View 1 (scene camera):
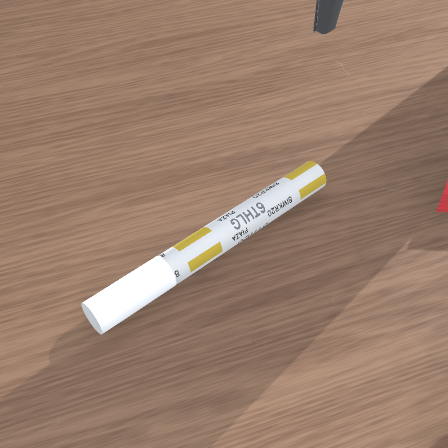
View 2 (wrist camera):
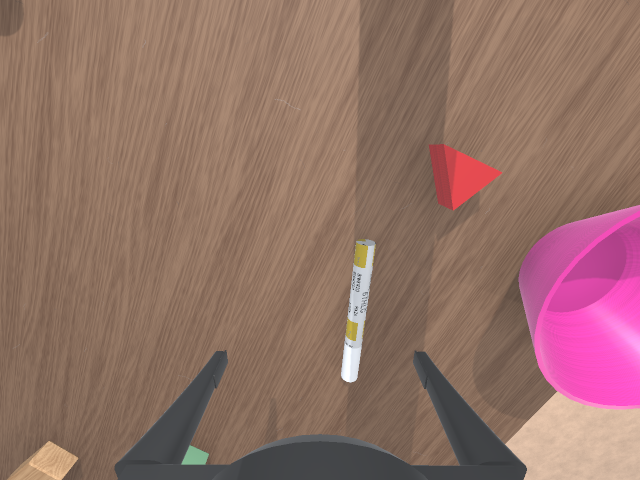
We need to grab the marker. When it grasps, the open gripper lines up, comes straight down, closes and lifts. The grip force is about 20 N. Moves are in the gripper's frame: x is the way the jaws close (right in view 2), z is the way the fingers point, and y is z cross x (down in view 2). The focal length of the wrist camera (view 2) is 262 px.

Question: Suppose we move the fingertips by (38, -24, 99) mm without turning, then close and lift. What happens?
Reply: It's held firmly, and lifts cleanly.

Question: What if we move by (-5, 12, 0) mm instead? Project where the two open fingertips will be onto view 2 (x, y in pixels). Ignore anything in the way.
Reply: (220, 375) and (400, 376)

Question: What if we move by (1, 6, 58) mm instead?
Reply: (258, 301) and (386, 301)
